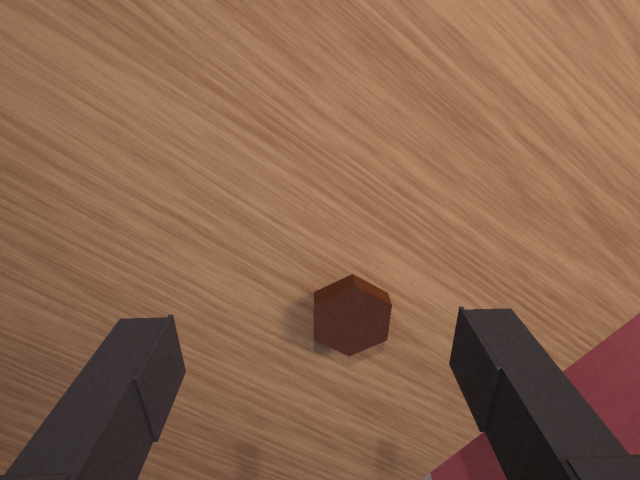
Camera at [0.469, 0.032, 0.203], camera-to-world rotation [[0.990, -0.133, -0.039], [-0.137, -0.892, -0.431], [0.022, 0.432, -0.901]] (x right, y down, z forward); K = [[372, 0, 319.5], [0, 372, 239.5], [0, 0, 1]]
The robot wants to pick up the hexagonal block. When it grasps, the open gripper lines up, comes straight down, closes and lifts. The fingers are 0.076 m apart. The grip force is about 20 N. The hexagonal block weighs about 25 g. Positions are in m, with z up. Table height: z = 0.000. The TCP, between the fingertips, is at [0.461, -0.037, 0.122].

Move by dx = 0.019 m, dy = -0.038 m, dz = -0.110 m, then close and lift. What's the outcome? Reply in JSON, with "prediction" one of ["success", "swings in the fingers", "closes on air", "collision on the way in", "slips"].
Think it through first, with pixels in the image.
Open fingertips: [291, 261] and [420, 258]
Their height above the table: 0.012 m
Way in: clear.
Between the pads: nothing. They close 0.007 m to the side of it.
Answer: {"prediction": "closes on air"}
